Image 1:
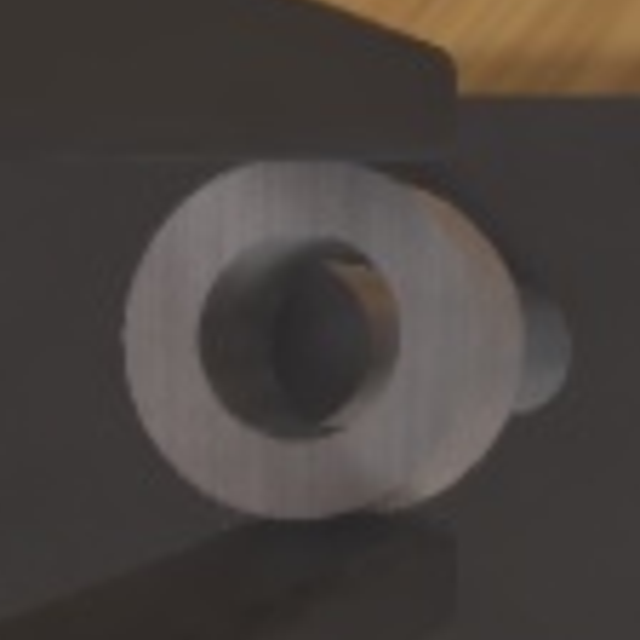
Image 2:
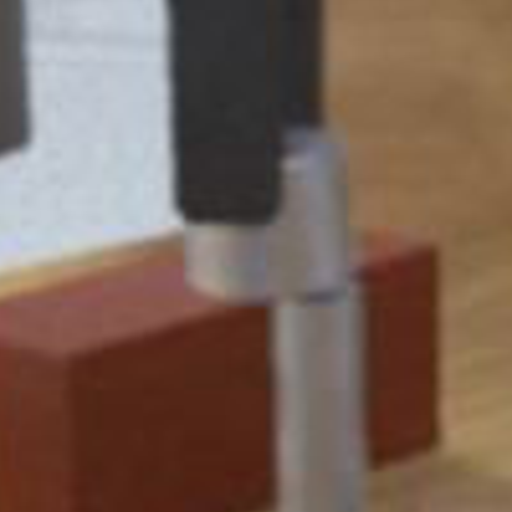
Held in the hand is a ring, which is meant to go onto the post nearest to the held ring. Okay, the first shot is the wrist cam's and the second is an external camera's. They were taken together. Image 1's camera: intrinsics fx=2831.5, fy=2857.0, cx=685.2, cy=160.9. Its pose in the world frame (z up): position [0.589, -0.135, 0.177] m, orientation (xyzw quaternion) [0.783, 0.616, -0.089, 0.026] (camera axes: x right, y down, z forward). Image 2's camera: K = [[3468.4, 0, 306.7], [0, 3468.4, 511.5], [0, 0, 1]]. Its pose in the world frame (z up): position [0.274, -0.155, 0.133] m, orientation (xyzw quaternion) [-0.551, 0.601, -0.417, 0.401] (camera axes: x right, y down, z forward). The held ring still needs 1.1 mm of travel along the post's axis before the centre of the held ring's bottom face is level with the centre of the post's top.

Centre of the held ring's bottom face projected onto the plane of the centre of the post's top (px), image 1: [369, 345]
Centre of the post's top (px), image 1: [288, 343]
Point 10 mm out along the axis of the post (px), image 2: [315, 182]
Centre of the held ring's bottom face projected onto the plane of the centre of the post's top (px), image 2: [275, 288]
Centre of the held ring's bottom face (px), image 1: [362, 345]
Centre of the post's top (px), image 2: [317, 289]

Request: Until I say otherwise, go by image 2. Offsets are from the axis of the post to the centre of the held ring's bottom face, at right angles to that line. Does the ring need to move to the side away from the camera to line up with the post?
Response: No

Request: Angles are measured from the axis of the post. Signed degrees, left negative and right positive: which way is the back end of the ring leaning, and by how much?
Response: -3.3°

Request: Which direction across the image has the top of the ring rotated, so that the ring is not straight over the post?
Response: Left
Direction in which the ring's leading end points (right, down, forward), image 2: [0.08, 0.93, 0.35]
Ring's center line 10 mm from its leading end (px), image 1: [309, 337]
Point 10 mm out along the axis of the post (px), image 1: [218, 342]
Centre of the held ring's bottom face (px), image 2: [274, 276]

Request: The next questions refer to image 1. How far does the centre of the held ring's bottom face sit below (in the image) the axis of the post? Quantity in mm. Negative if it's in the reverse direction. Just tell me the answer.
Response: 0.0
